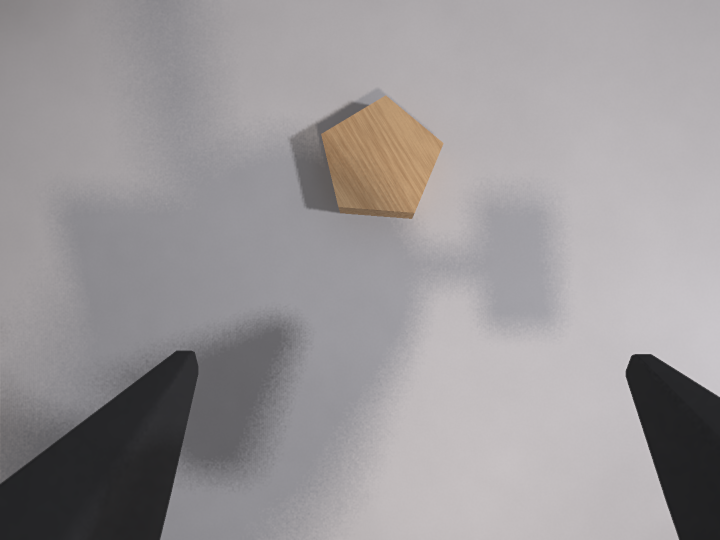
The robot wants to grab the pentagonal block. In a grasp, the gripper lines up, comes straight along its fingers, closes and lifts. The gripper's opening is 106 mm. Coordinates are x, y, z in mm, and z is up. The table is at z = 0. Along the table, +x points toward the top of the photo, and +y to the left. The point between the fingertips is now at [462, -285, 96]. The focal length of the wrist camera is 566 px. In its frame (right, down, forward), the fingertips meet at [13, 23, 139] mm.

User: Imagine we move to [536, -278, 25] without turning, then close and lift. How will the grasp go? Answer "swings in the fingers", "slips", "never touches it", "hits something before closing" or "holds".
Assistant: never touches it

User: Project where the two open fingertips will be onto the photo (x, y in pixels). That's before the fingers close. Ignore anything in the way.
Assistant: [239, 150] and [516, 150]

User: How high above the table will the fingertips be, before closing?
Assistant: 25 mm

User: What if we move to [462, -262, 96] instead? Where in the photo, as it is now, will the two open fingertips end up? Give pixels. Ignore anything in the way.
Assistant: [105, 360] and [534, 363]

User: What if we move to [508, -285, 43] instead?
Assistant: [247, 215] and [554, 216]
